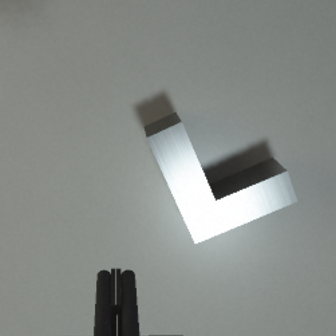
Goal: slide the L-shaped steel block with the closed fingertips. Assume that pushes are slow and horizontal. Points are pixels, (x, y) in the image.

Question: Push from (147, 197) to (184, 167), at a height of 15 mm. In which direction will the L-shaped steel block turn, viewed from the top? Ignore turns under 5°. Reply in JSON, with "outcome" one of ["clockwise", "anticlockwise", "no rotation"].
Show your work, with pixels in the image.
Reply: In the image, it goes mostly right.
The center of mass is at (210, 184).
The push's line passes above the center of mass.
Pushing right, above the center of mass, turns it clockwise.
Answer: {"outcome": "clockwise"}
